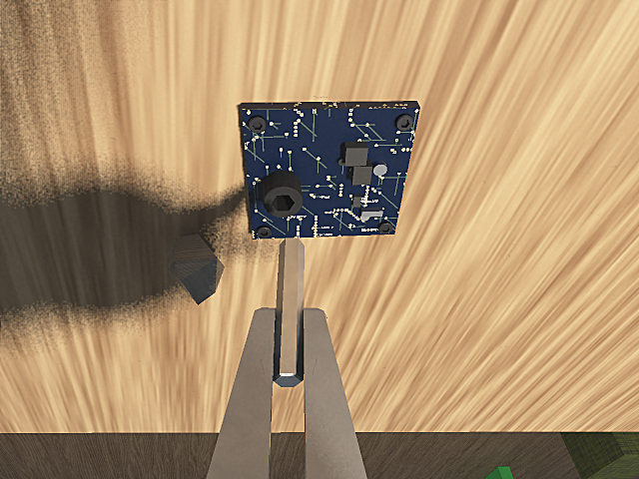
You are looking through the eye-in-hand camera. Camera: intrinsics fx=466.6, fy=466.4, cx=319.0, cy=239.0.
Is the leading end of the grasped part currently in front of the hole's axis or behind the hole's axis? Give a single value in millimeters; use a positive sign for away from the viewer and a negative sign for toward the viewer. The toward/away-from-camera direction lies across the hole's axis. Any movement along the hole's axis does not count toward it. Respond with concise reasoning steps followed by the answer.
Leading end at (291, 244), hole at (283, 203)
Gap along the axis ≈ 28.0 mm
Pushed straight in, it lands at (288, 194)
Its miss has a component of 8.2 px toward the viewer
Scale that way ≈ 1.97 px/mm
Offset = 8.2 / 1.97 = 4.2 mm
Answer: -4.2

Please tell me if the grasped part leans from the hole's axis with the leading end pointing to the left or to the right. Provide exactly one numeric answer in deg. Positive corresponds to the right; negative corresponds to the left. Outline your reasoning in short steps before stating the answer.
Leading end at (291, 244)
50 mm back along its center line: (287, 376)
If it were straight, that would be at (300, 371)
The difference has a component of 13.2 px to the left
At about 3.63 px/mm, that's 13.2 / 3.63 = 3.6 mm
Its tail end leans asin(3.6 / 50) = 4° that way, so its leading end points to the right
Answer: +4

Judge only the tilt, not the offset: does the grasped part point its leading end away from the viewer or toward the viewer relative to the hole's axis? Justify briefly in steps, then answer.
Leading end at (291, 244)
50 mm back along its center line: (287, 376)
If it were straight, that would be at (300, 371)
The difference has a component of 4.8 px away from the viewer
At about 1.88 px/mm, that's 4.8 / 1.88 = 2.6 mm
Its tail end leans asin(2.6 / 50) = 3° that way, so its leading end points toward the viewer
Answer: toward

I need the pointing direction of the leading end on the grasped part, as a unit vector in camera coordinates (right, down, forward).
[-0.02, -0.73, 0.68]

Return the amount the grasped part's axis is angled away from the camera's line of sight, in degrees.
48°

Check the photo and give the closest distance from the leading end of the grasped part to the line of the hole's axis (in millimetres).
4.8 mm
